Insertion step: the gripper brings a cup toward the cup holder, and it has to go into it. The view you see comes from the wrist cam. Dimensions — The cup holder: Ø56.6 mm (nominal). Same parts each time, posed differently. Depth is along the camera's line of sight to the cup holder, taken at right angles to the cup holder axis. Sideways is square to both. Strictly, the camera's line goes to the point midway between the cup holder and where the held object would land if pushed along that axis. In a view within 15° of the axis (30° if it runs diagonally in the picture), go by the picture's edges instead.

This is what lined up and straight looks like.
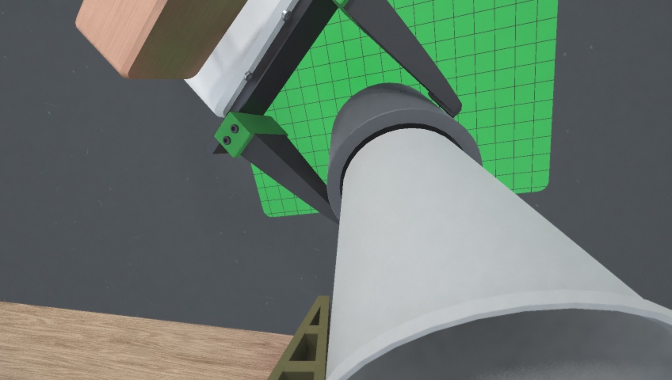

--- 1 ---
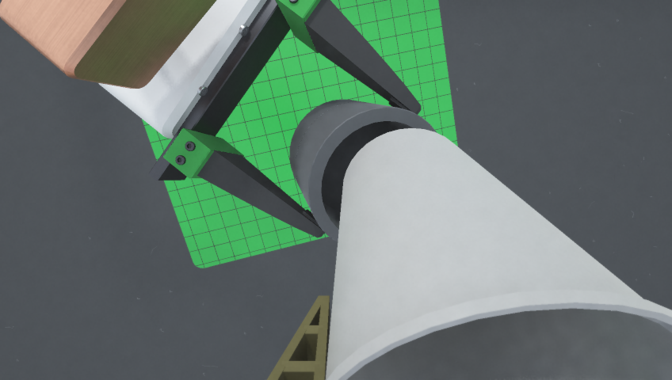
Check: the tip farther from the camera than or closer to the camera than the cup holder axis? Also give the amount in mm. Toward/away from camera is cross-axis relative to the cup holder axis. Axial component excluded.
farther, 5 mm

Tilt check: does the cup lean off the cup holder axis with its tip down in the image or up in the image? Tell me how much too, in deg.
up, 17°

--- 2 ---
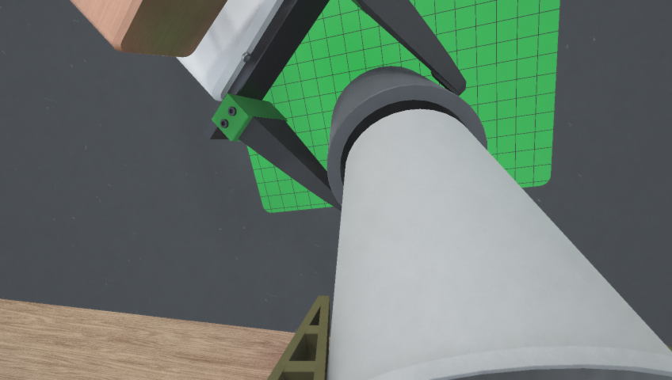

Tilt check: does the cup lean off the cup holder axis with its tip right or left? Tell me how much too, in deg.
right, 5°
